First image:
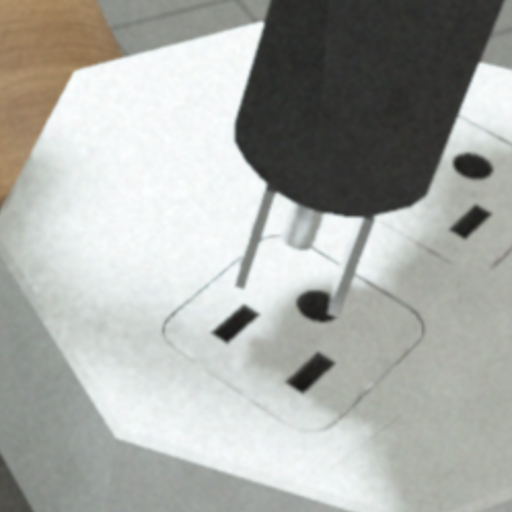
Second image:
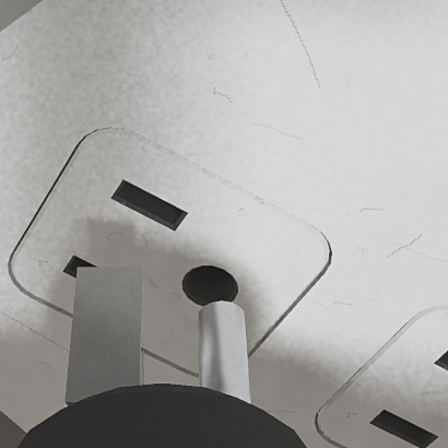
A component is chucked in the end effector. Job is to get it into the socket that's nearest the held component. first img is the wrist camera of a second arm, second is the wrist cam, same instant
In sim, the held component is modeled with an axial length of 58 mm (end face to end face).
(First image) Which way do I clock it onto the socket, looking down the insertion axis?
Clockwise
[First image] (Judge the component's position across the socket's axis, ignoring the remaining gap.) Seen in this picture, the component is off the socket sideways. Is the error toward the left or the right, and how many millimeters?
Toward the left, 2.3 mm
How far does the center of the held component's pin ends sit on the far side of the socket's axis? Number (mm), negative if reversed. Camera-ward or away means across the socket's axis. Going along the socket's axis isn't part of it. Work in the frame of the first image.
1.4
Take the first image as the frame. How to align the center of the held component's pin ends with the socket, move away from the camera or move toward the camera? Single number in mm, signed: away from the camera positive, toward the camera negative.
-1.4
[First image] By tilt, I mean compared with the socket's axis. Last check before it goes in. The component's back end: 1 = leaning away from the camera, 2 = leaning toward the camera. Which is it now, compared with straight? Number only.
1
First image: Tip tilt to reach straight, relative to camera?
9° away from the camera.
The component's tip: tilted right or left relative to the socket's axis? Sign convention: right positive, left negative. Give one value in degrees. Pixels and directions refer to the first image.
-4
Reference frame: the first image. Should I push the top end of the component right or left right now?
Left
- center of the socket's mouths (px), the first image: (294, 328)
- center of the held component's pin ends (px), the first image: (292, 267)
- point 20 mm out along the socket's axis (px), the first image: (320, 225)
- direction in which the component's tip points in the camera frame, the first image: [-0.17, 0.77, 0.62]
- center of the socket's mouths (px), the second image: (164, 263)
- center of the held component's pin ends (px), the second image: (163, 313)
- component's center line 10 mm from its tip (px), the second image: (162, 394)
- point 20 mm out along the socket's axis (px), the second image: (131, 401)
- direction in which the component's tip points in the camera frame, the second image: [0.00, -0.64, 0.77]
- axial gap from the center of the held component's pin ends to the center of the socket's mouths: 10.0 mm
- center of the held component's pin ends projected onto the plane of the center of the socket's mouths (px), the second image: (177, 249)
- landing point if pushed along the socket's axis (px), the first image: (280, 317)
